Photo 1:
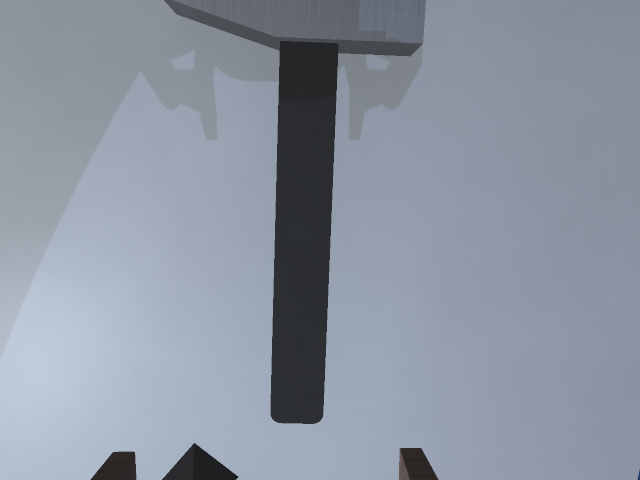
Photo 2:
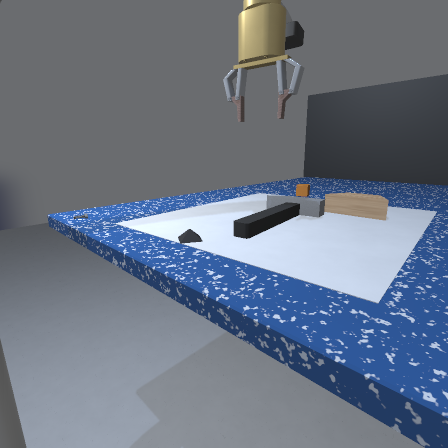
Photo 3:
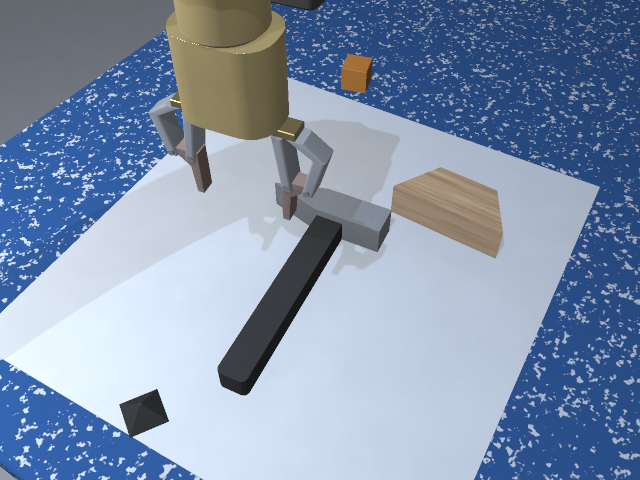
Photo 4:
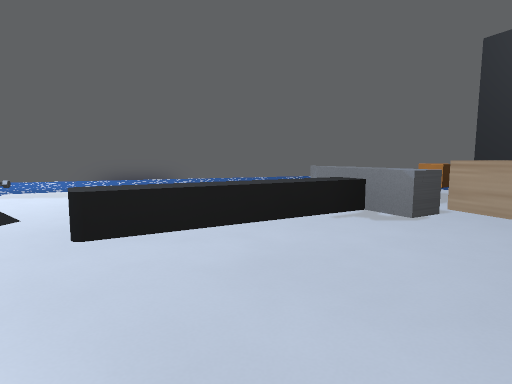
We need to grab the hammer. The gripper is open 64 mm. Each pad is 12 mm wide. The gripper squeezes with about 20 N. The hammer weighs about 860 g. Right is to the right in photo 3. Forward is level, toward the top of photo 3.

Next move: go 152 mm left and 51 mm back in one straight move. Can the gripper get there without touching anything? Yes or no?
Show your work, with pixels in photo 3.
Path of the gripper's tip: [246, 199] to [19, 253]
Height above the table: 175 mm to 175 mm
Nothing is in the way.
Answer: Yes
